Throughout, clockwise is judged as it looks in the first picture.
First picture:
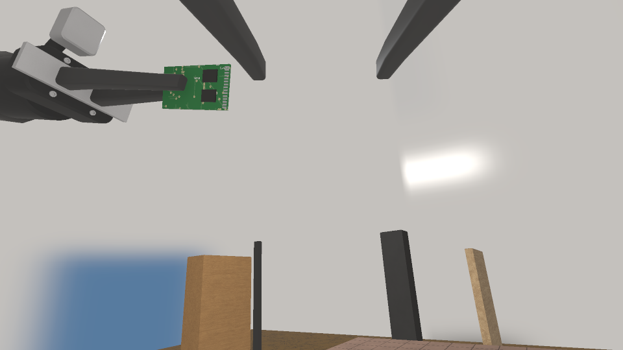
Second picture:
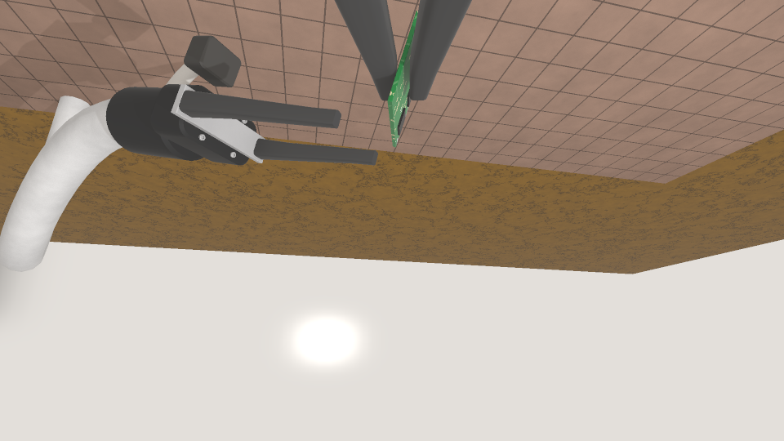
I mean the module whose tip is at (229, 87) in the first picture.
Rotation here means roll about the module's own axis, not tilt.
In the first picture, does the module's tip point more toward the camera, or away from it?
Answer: Toward
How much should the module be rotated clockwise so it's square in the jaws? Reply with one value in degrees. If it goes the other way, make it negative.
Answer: 18
